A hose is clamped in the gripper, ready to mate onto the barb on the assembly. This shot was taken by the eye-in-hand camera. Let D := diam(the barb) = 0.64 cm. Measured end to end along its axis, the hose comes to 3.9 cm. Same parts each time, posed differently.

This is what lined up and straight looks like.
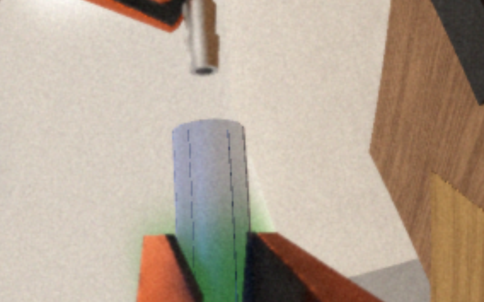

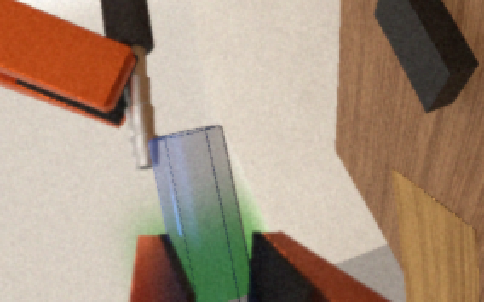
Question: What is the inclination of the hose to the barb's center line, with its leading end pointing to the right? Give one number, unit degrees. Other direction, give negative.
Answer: -3
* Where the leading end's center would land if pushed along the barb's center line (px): (182, 118)
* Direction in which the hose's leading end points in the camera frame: [-0.19, -0.97, 0.15]

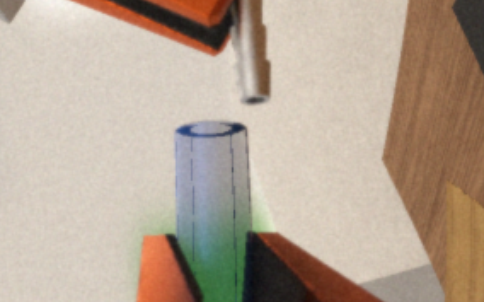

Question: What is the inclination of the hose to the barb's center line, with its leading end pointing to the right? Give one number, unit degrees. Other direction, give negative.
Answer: +1
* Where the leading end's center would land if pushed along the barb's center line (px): (209, 111)
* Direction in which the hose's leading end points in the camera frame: [0.01, -0.95, 0.30]

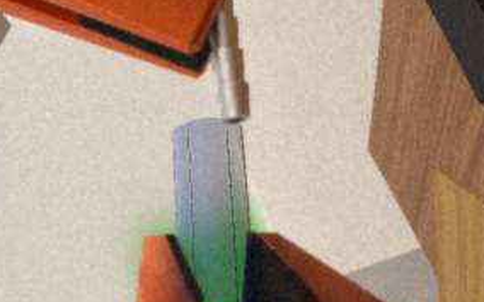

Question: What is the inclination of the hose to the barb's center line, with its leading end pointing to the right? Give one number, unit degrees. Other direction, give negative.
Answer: +3
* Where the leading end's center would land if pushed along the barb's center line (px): (206, 122)
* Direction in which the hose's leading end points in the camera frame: [0.01, -0.89, 0.45]

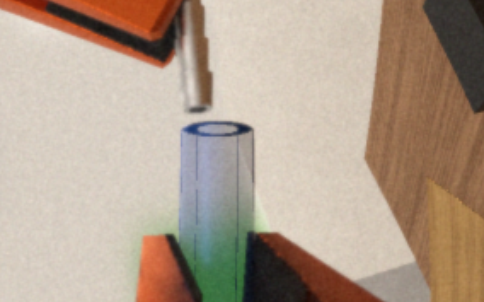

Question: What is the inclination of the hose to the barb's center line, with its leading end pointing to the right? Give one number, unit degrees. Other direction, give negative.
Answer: +6
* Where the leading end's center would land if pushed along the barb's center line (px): (214, 105)
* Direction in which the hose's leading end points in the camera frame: [0.05, -0.96, 0.28]

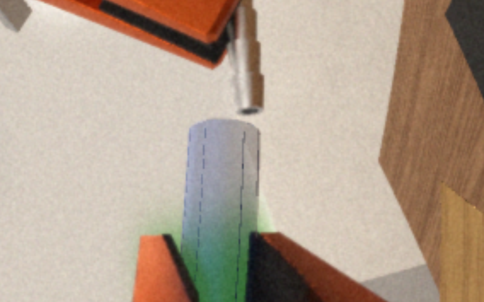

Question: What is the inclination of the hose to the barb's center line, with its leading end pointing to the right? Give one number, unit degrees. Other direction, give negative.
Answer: +6
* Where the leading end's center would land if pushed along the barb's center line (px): (222, 108)
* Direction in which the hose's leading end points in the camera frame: [0.11, -0.92, 0.38]

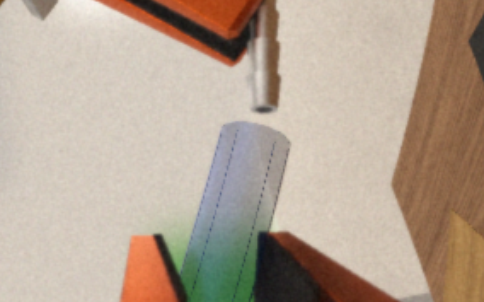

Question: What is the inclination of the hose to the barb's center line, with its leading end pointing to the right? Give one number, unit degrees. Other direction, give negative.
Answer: +13
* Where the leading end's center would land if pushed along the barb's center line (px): (256, 103)
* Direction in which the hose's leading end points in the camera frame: [0.32, -0.89, 0.34]

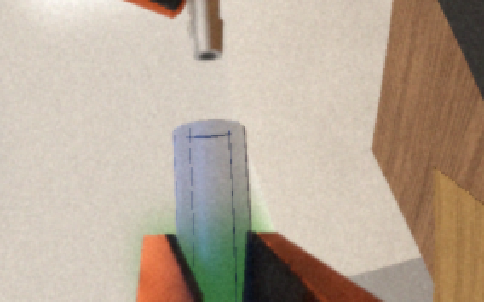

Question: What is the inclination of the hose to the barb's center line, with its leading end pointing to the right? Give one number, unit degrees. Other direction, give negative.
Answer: 0
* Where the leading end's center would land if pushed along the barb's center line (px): (204, 64)
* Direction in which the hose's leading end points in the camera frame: [0.00, -0.95, 0.32]
